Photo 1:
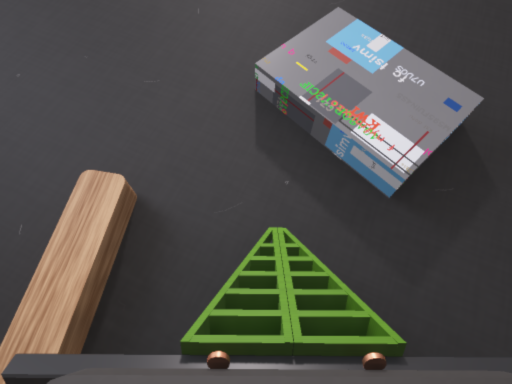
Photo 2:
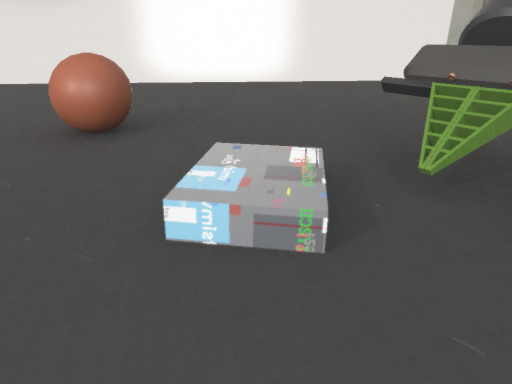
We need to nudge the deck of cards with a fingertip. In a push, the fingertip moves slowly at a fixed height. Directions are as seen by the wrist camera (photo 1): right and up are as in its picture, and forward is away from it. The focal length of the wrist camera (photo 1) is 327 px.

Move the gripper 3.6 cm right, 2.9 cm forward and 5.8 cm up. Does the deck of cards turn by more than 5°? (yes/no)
no
